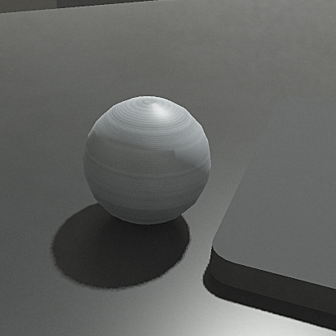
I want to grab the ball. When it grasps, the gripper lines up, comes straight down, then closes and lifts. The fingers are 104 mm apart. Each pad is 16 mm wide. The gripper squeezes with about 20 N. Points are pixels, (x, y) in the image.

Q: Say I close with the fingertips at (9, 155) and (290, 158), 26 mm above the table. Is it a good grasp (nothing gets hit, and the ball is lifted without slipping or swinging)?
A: Yes
